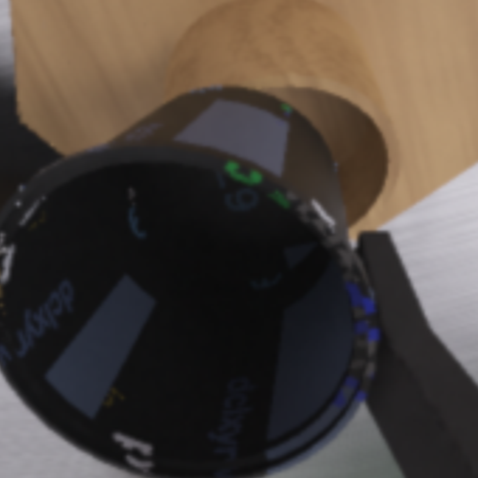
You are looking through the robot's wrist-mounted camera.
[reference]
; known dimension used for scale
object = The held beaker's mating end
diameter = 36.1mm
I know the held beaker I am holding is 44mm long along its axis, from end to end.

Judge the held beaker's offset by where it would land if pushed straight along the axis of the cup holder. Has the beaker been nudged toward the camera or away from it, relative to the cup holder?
Toward it
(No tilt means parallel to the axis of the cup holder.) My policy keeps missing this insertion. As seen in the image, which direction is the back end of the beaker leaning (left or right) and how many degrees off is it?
Left, 10 degrees
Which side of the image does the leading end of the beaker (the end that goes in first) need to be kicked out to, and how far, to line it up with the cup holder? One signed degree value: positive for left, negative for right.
10°
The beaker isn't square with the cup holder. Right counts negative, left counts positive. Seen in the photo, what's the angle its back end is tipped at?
10°
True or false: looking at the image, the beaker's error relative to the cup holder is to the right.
False
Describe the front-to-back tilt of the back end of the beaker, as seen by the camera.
Leaning toward the camera
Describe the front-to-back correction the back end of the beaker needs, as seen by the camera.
Leaning away from the camera
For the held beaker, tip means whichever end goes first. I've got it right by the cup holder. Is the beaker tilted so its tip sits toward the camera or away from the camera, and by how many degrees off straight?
Tip away from the camera, 19°
